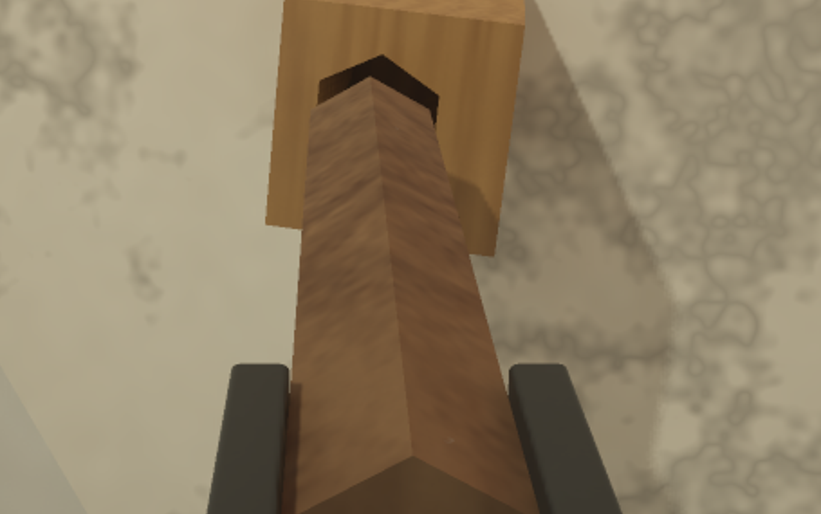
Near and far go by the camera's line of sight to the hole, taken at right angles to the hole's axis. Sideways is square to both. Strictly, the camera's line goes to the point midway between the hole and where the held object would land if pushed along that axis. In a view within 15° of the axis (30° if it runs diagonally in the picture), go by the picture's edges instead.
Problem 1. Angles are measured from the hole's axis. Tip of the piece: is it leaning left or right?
Left.
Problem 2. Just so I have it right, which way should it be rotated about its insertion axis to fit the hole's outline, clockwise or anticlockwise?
Clockwise
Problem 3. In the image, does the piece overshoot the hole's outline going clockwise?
No.
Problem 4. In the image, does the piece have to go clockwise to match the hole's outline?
Yes.
